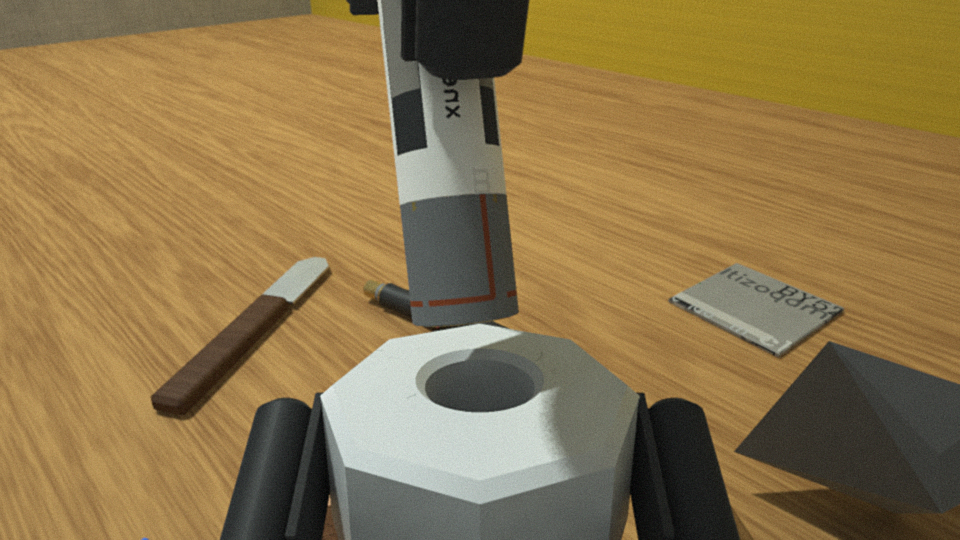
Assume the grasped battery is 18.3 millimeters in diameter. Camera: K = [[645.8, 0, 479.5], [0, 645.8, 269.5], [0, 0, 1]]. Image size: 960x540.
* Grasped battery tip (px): [466, 319]
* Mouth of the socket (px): [479, 377]
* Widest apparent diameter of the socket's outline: 111 px
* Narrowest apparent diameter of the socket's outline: 55 px
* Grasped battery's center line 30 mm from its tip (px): [447, 145]
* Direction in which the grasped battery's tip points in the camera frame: [0.11, 0.99, 0.02]
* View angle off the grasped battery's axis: 84.6 deg
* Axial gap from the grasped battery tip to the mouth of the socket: 10 mm
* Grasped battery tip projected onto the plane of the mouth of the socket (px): [466, 370]

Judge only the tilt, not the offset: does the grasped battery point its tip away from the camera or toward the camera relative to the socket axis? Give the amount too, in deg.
Toward, 18.6 deg

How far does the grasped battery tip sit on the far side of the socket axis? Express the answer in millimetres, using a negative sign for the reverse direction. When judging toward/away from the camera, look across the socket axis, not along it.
2

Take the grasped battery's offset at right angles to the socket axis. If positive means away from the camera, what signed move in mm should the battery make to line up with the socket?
-2 mm

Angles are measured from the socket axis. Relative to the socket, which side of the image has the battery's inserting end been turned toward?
Right

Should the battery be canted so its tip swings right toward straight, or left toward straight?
Left
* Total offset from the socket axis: 3 mm
